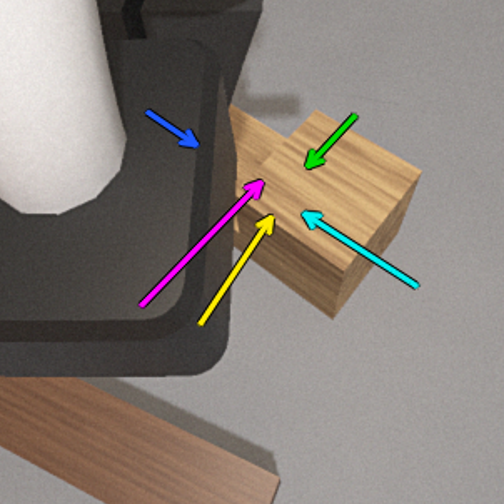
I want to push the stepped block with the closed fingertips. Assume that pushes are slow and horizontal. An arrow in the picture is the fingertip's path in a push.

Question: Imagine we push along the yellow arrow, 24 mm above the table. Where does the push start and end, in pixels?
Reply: From [200, 323] to [271, 217]

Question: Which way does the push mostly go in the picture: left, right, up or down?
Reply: up

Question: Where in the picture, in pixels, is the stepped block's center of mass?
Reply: [289, 198]

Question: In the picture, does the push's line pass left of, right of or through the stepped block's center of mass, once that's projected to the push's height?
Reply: Through it

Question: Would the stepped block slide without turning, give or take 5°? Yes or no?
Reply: Yes
